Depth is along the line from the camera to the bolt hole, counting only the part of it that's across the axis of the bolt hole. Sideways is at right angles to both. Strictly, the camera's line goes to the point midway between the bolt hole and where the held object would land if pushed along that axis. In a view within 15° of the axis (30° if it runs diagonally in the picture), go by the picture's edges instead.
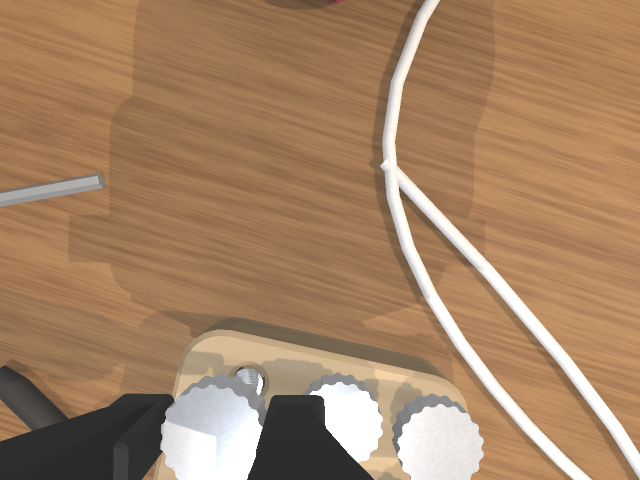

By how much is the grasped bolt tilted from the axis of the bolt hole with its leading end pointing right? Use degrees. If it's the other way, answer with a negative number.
3
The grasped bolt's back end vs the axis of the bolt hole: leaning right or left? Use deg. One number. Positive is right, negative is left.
-3
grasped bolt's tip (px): [247, 383]
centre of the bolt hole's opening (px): [248, 382]
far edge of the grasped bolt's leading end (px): [241, 396]
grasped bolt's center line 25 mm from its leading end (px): [218, 427]
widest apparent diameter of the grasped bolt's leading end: 31 px
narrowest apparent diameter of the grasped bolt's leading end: 30 px
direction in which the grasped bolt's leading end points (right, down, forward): [0.04, 0.01, 1.00]
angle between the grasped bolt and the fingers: 3°
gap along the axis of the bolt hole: 0.3 mm
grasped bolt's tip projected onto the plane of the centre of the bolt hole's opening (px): [248, 382]
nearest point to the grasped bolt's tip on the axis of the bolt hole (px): [247, 383]
